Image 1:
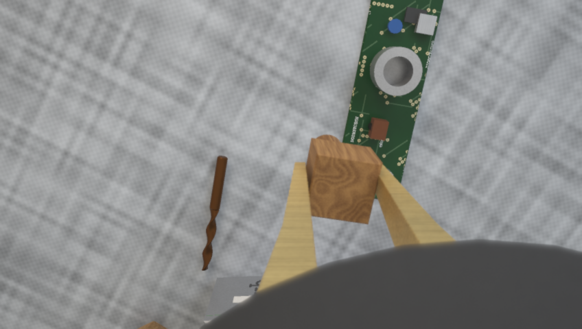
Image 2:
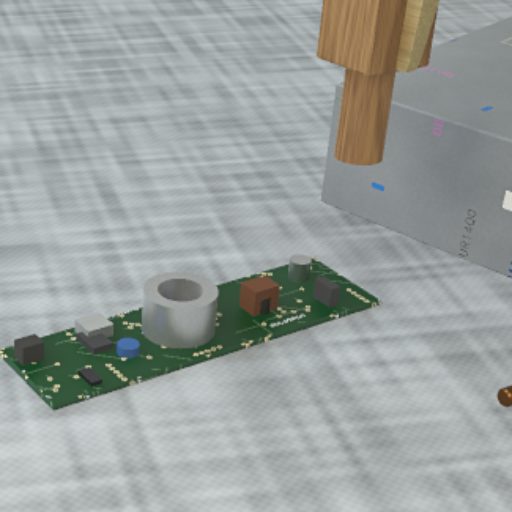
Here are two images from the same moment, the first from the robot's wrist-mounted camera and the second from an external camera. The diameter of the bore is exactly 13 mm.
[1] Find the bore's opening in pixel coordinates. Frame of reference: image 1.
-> (398, 71)
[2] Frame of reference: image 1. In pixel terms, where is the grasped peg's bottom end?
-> (326, 150)
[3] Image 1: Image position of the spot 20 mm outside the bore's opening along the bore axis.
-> (408, 74)
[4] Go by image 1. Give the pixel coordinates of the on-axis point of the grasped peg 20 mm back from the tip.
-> (333, 166)
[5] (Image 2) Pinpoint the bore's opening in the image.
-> (180, 289)
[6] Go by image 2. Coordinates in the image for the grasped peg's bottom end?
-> (358, 157)
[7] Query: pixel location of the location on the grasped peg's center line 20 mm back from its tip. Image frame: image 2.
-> (369, 79)
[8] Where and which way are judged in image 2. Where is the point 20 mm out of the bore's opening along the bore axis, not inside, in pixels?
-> (185, 225)
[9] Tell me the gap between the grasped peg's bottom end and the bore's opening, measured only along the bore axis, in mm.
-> 44
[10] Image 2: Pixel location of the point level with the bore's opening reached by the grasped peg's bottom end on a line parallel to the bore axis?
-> (335, 307)
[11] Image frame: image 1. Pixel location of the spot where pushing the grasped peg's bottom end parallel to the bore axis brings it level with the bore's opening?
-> (319, 130)
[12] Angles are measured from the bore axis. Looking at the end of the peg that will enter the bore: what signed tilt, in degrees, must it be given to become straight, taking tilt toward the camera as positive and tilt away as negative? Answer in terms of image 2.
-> -4°
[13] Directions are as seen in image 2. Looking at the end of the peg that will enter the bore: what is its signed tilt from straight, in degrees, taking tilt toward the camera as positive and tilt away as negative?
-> 4°
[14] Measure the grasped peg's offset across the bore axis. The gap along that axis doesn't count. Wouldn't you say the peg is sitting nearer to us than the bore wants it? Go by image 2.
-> Yes
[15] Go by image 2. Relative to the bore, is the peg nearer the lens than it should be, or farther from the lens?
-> Nearer
